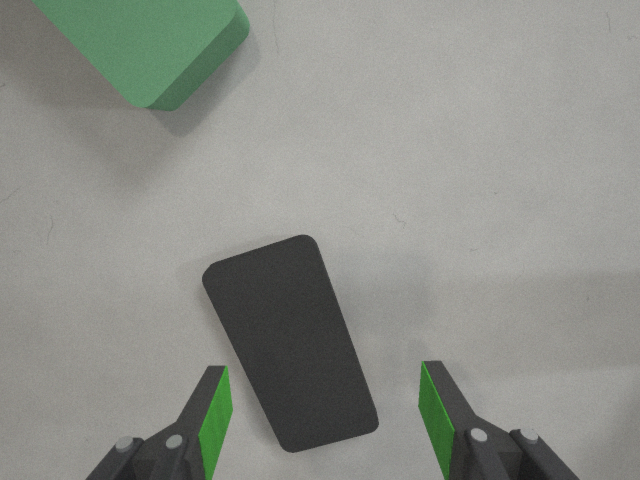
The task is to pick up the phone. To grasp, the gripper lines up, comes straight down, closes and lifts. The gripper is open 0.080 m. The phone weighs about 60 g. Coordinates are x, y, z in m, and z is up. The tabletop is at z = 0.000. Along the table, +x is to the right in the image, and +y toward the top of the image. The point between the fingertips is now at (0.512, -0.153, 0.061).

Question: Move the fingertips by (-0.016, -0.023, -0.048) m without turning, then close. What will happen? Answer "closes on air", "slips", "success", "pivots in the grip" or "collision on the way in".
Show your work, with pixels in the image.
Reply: Open fingertips: (227, 361) and (365, 358)
Their height above the table: 0.013 m
Way in: clear.
Between the pads: nothing. They close 0.005 m short of it.
Answer: closes on air

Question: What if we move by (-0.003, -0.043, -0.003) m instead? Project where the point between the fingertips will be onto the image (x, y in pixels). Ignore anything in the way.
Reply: (318, 456)

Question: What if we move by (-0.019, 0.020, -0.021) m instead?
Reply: (284, 318)

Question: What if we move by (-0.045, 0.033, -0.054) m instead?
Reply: (241, 266)
